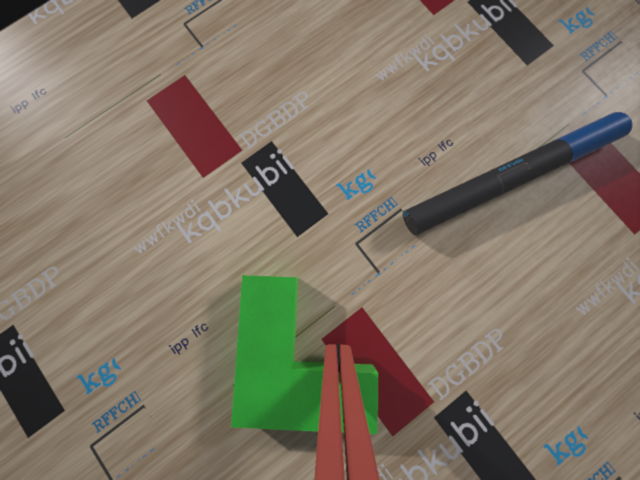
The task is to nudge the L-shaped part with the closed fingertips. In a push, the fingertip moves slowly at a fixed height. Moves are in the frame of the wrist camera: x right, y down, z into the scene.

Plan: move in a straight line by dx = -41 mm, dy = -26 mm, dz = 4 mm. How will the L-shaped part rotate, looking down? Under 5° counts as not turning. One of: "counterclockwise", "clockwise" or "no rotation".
counterclockwise
